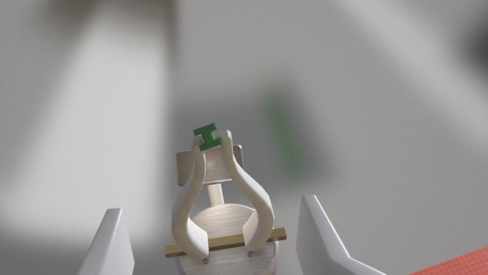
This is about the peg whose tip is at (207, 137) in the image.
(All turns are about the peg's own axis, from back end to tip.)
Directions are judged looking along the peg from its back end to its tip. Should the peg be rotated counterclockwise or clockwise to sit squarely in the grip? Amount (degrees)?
counterclockwise, 12.6°
